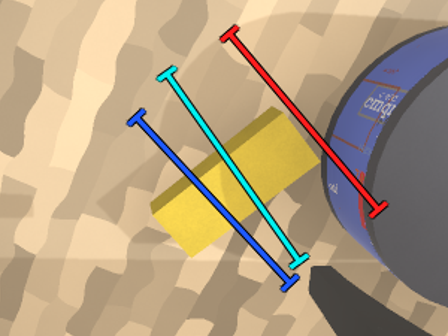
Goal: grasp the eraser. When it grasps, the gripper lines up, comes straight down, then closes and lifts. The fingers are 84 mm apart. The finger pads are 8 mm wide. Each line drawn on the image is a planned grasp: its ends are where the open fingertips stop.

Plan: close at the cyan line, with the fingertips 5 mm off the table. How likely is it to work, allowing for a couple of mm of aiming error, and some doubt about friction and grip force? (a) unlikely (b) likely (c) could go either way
b
